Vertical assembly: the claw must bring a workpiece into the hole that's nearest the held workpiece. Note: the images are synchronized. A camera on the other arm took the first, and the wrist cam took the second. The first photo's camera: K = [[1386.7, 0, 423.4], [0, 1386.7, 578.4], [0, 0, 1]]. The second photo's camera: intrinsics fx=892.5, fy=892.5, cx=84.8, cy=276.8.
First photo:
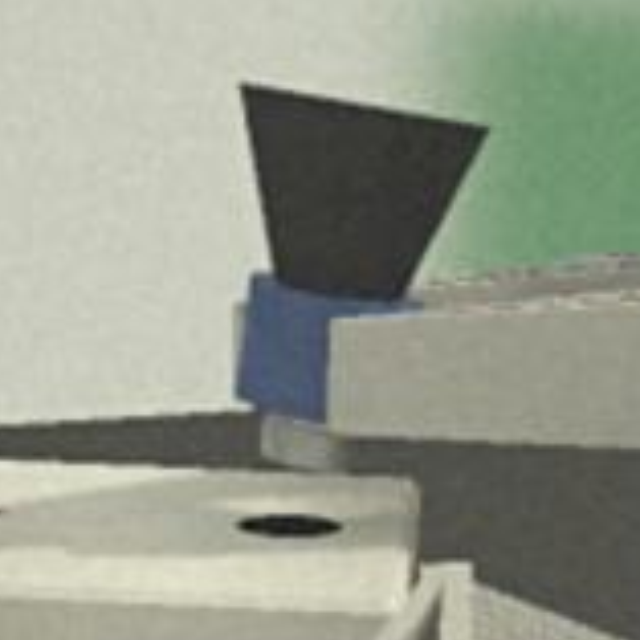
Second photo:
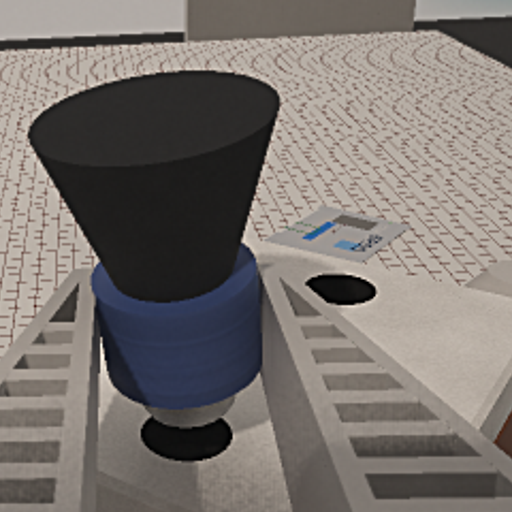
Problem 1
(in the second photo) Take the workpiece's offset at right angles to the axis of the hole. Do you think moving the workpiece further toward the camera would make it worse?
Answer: Yes
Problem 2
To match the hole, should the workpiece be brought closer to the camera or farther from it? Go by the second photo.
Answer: Farther
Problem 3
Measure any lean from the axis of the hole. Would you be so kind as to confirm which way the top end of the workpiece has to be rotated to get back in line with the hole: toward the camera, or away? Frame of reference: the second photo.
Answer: Away
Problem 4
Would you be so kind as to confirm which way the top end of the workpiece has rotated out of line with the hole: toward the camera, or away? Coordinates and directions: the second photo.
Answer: Toward
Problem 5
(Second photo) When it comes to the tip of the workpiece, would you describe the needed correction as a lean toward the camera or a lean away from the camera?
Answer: Toward
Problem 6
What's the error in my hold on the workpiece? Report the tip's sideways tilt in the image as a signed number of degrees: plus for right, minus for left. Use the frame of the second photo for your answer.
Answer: 6°
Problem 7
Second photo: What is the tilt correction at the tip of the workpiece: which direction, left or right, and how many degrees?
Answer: Left, 6°
